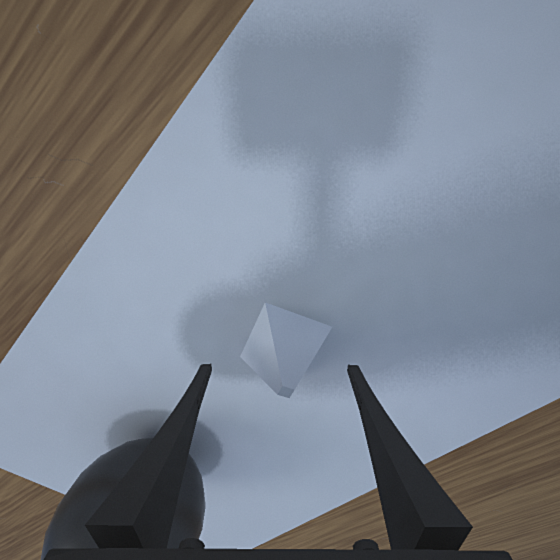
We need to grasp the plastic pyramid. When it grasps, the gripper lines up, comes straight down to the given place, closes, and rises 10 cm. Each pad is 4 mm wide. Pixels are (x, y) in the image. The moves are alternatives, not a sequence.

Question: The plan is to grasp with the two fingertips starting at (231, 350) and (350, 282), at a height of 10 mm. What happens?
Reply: A finger catches its edge, and pushes it aside.

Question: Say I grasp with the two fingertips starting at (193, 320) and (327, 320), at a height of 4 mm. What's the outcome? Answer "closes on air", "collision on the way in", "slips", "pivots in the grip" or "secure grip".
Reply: slips
